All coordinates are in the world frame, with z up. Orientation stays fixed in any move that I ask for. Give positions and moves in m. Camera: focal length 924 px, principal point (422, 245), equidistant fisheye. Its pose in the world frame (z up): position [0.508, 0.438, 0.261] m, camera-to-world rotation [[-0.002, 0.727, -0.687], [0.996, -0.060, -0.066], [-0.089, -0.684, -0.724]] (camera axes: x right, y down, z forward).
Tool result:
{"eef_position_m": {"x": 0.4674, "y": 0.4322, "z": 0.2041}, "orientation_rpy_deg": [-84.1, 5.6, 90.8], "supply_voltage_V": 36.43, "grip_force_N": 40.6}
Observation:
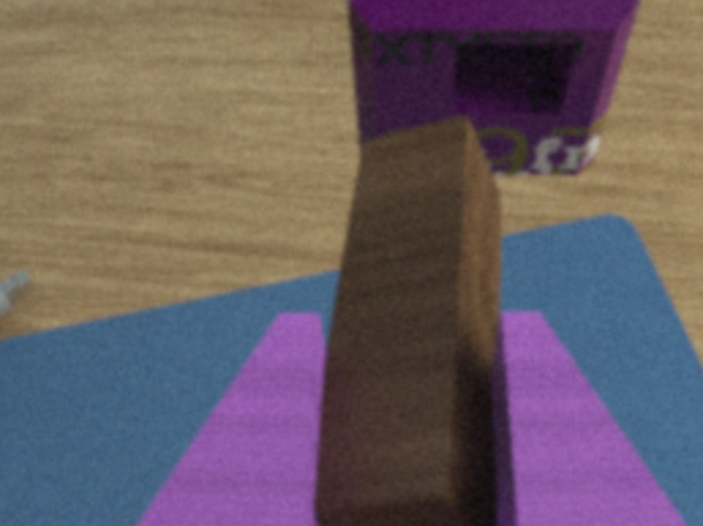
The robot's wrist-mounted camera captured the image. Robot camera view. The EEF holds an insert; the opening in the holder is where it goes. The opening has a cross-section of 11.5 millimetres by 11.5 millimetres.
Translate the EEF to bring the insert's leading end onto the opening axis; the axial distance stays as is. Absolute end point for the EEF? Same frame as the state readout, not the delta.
{"x": 0.4673, "y": 0.4404, "z": 0.2037}
